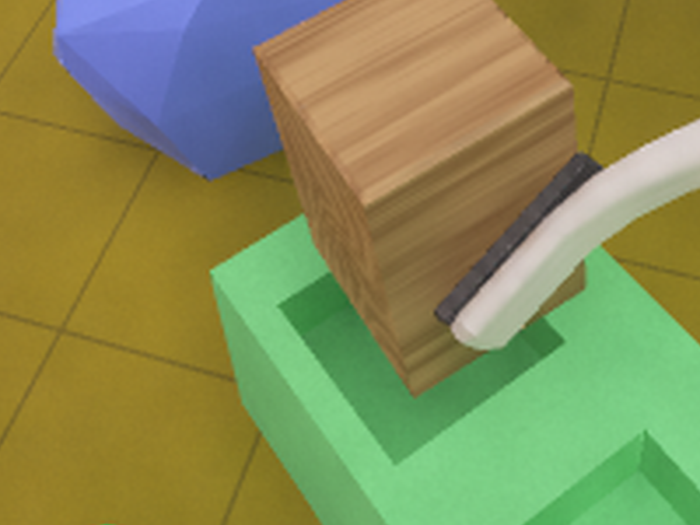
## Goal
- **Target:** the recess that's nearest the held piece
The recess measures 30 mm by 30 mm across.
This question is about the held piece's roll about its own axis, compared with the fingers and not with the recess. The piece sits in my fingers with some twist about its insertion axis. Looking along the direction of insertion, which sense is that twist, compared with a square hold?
Clockwise
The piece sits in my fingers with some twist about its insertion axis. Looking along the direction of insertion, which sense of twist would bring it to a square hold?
Counterclockwise
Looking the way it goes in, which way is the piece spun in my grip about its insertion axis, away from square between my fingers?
Clockwise
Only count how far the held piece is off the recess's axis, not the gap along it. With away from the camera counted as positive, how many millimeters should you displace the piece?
-3 mm
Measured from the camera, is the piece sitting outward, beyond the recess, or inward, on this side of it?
Outward
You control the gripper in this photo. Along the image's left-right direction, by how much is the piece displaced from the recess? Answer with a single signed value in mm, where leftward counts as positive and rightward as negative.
-4 mm
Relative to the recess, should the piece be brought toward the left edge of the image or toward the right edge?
It should be brought toward the left edge.
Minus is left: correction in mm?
-4 mm
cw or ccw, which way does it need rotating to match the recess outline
ccw
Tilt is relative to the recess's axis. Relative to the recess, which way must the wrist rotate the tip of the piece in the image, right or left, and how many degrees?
Left, 5 degrees
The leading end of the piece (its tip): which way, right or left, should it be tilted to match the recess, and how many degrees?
Left, 5°
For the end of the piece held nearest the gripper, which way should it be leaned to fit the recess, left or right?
right
